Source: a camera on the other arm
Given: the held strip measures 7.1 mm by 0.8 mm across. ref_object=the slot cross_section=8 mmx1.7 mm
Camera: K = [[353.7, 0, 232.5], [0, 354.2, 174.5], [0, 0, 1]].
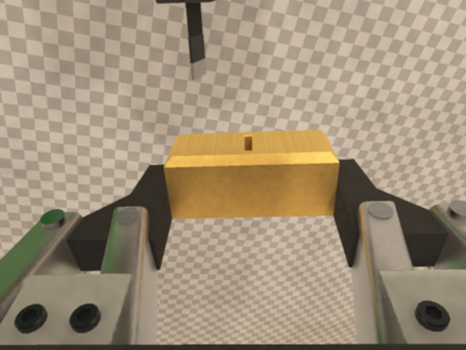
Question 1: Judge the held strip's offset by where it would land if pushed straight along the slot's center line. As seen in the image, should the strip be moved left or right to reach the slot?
Right
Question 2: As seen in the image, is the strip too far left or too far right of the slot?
Too far left
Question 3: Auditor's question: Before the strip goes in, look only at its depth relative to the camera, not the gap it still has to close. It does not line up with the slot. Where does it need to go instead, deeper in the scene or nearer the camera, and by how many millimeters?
Nearer the camera, 17 mm
